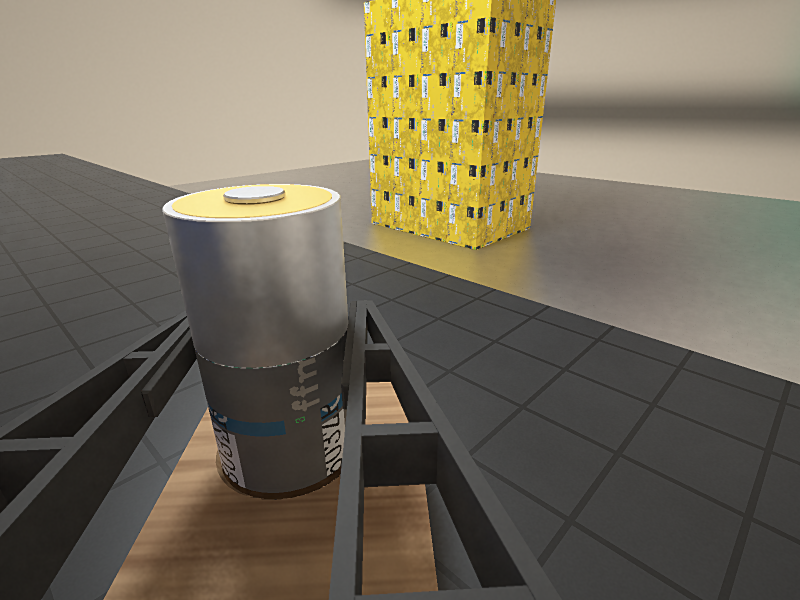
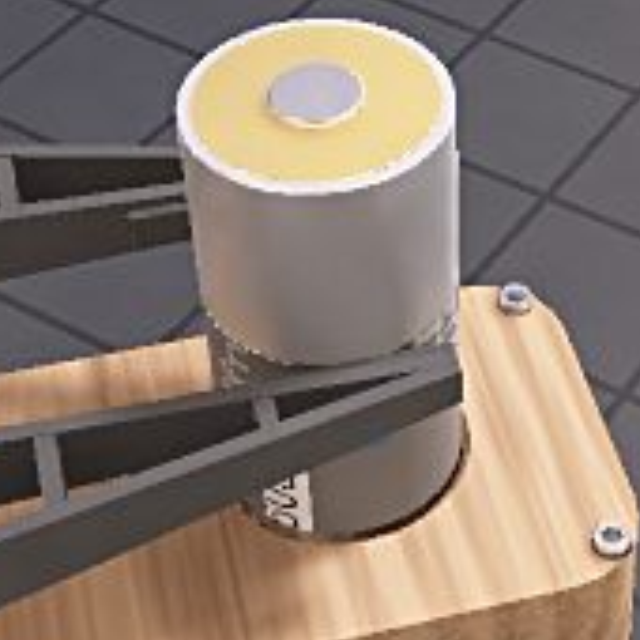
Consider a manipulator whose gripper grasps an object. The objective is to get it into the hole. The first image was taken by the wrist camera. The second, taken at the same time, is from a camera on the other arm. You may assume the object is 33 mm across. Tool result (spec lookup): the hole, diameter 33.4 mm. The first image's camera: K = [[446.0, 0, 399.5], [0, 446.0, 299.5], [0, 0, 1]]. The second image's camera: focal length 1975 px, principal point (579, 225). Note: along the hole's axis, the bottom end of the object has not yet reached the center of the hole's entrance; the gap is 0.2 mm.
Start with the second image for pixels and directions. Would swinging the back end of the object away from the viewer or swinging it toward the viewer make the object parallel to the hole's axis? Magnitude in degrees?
0°
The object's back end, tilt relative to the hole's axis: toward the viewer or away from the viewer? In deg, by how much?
0°
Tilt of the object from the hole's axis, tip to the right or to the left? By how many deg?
0°
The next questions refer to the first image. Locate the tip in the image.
(290, 441)
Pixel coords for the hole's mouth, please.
(290, 441)
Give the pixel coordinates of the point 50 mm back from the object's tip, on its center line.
(263, 252)
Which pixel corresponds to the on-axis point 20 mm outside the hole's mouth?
(281, 375)
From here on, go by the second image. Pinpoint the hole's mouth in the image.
(342, 443)
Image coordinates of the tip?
(342, 441)
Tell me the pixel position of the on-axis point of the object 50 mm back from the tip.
(321, 169)
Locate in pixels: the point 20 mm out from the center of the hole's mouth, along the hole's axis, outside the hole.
(335, 342)
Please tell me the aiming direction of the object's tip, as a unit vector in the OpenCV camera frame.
[-0.03, 0.74, 0.67]
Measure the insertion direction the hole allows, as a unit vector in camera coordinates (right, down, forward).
[-0.03, 0.74, 0.67]
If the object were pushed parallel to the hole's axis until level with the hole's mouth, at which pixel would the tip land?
(342, 442)
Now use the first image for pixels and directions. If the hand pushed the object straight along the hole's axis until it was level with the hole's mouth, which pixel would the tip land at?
(290, 441)
